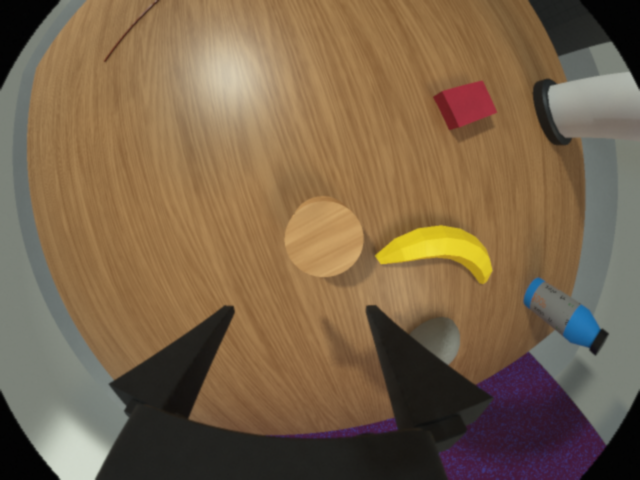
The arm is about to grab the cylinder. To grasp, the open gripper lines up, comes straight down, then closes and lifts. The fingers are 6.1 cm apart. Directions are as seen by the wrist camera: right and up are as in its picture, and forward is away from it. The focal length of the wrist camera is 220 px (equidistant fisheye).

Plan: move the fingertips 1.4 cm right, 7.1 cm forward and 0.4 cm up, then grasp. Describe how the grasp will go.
The fingers miss it, and close on air.

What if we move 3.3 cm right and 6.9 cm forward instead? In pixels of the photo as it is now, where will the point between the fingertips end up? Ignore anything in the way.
(350, 281)

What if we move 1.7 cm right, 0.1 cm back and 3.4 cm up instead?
(336, 234)

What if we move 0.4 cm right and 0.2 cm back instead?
(305, 311)

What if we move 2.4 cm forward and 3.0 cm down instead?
(303, 344)

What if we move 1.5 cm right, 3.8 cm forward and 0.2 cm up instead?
(328, 288)

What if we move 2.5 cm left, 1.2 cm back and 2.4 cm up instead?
(231, 260)

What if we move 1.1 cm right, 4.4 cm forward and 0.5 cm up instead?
(321, 282)

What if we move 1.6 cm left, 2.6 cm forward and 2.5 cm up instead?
(274, 252)
